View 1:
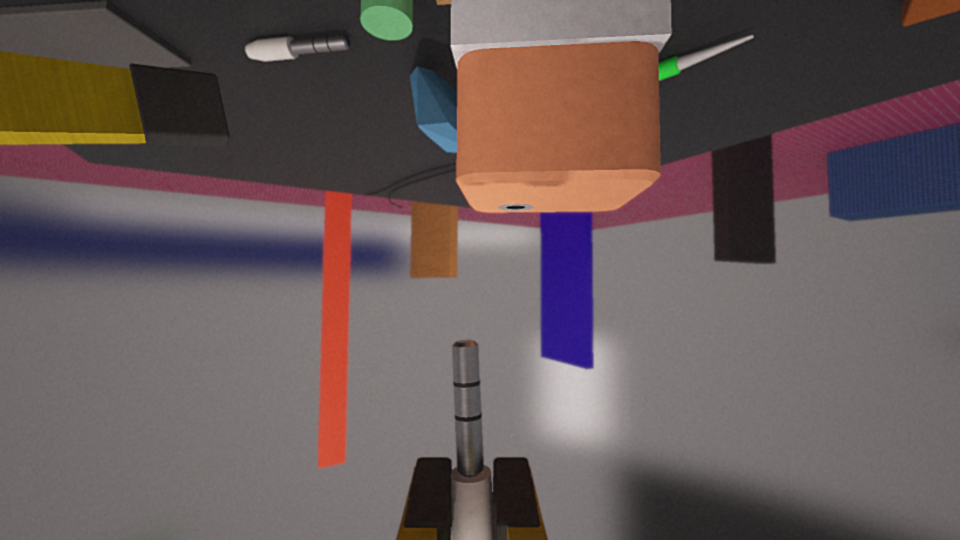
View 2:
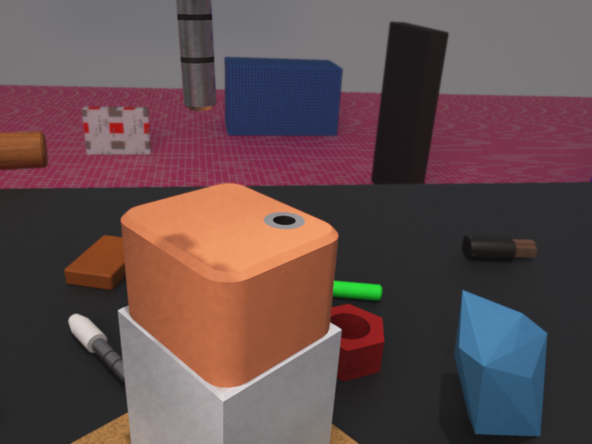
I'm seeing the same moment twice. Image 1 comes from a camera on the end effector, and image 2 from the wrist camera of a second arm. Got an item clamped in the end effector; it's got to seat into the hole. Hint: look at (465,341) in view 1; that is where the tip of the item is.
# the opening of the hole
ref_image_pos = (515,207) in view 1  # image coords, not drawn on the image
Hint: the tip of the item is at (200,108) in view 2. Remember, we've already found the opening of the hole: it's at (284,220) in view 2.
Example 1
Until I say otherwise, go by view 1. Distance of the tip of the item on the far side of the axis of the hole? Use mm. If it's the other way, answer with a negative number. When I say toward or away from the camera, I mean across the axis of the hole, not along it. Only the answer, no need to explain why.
-36
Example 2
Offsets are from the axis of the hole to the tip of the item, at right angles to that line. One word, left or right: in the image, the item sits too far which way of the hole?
left
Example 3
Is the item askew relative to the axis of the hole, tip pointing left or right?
left
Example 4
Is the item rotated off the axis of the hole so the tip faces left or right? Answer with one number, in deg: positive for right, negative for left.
-3
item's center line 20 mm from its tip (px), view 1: (468,428)
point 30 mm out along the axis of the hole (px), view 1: (515,296)
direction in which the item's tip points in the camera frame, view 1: [-0.05, -1.00, 0.07]
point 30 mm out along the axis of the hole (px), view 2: (289,117)
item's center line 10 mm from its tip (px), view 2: (197,56)
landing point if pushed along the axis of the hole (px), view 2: (204,279)
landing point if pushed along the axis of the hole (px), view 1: (466,177)
